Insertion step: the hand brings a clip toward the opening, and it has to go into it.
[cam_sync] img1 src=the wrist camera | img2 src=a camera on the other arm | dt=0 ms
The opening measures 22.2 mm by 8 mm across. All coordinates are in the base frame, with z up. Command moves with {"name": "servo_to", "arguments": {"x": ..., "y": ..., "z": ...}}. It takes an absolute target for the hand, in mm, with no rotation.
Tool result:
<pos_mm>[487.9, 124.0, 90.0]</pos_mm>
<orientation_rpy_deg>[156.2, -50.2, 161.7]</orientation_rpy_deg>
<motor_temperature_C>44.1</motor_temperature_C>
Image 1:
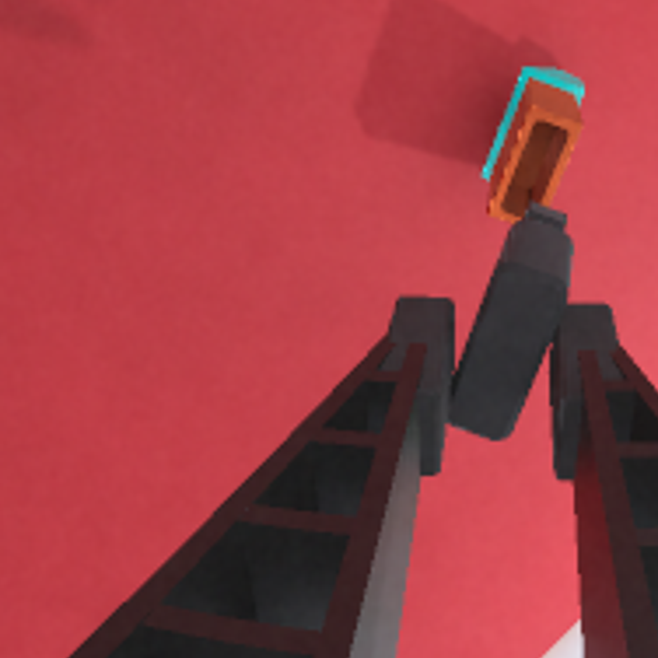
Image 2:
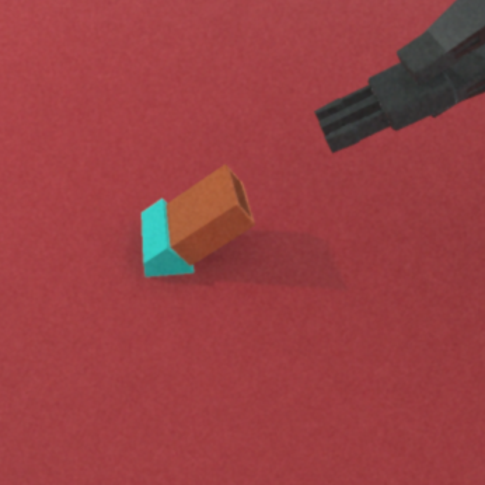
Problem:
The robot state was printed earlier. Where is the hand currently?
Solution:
[487.9, 124.0, 90.0]
